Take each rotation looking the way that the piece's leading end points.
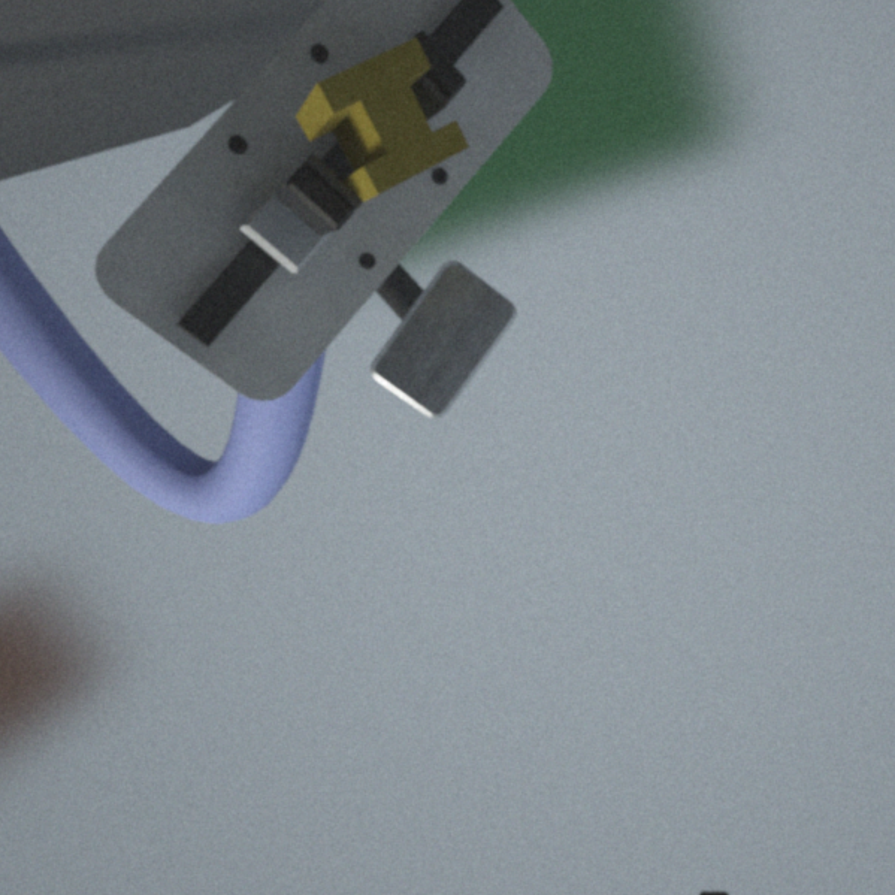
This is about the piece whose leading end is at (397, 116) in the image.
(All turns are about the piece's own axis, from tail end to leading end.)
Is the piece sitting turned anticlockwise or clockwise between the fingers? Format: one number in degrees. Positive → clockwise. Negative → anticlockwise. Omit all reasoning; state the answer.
-20
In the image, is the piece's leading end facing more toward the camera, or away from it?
Toward
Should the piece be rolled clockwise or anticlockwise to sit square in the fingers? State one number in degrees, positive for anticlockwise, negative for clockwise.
-20
